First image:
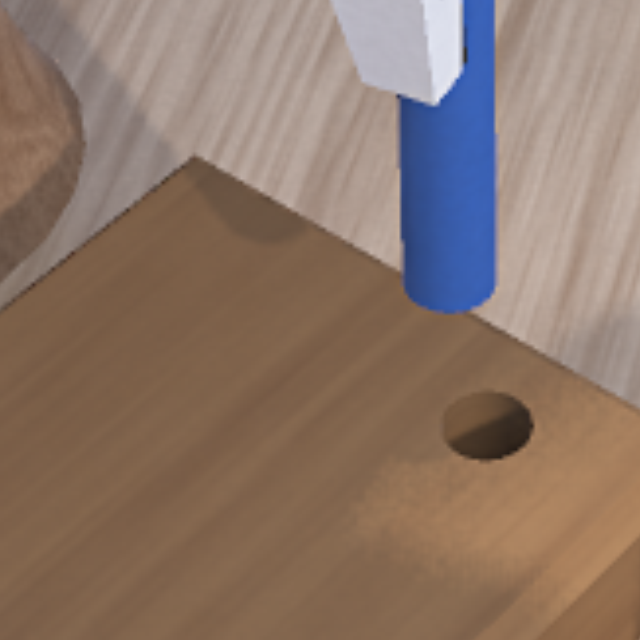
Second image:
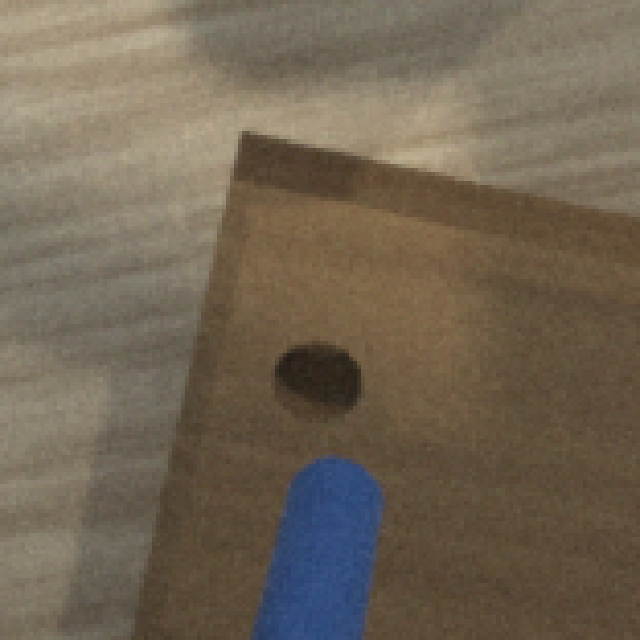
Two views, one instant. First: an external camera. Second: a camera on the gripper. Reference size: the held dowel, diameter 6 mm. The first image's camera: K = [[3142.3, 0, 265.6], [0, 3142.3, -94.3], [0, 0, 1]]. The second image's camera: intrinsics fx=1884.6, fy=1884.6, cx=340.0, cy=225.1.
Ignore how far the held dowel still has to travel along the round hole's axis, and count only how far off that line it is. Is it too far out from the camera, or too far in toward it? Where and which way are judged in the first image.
Too far in toward the camera, 1 mm.
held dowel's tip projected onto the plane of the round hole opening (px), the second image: (340, 399)
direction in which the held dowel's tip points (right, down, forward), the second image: [0.09, -0.35, 0.93]
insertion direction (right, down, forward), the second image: [0.02, -0.35, 0.94]
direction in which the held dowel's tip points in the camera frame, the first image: [0.05, 0.82, 0.57]
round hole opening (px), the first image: (486, 425)
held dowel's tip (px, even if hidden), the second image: (335, 497)

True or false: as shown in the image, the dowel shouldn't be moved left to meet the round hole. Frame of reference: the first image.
True

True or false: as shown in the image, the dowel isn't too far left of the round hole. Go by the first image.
False
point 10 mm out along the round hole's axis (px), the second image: (312, 449)
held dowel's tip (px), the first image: (449, 286)
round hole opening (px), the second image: (317, 382)

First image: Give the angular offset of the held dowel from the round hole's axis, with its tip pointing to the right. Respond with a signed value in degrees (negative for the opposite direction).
-2
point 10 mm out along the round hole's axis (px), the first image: (480, 320)

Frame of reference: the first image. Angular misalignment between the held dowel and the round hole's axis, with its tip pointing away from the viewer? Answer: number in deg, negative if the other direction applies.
-4
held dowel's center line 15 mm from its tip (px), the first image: (446, 102)
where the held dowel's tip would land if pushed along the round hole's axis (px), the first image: (459, 435)
